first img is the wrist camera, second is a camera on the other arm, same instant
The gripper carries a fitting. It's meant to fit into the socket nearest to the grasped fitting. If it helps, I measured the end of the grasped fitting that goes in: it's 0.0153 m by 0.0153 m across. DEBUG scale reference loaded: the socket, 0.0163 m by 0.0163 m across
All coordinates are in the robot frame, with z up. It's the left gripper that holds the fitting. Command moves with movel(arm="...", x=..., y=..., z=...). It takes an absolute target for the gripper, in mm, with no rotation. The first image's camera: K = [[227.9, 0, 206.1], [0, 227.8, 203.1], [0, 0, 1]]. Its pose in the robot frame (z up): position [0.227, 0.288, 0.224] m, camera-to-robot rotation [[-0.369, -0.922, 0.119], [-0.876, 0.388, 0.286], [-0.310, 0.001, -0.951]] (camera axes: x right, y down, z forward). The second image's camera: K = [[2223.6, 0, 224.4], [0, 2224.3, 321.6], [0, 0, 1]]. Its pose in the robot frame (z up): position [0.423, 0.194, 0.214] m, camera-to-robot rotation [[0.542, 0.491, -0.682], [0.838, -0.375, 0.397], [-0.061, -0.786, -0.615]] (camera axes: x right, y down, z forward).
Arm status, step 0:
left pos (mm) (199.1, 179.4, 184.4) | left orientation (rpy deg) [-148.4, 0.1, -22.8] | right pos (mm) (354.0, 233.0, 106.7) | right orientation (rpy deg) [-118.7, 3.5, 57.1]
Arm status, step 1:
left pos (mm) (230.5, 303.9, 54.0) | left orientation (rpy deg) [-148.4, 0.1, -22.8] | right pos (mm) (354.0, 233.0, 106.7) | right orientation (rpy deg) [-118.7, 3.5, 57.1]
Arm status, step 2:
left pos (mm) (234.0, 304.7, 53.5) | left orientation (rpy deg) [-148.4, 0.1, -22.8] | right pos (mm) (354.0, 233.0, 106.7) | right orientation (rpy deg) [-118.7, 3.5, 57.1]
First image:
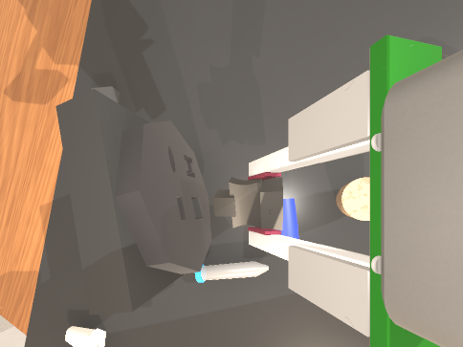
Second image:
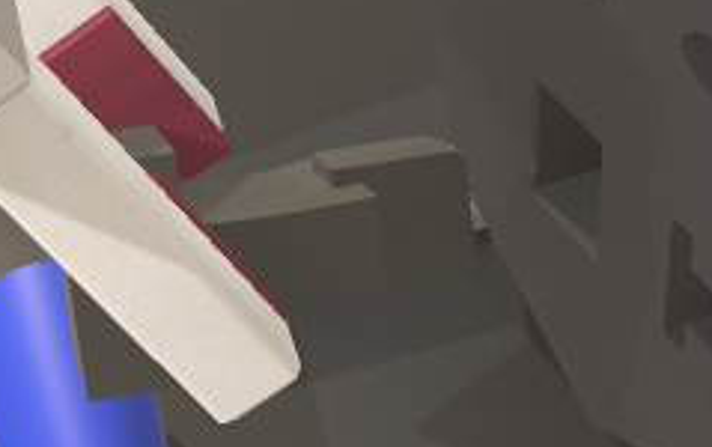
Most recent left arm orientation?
[-148.4, 0.1, -22.8]
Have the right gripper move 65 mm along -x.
movel(arm="right", x=289.0, y=233.0, z=106.7)
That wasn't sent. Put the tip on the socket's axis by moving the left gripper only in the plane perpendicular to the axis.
movel(arm="left", x=233.6, y=304.8, z=53.7)
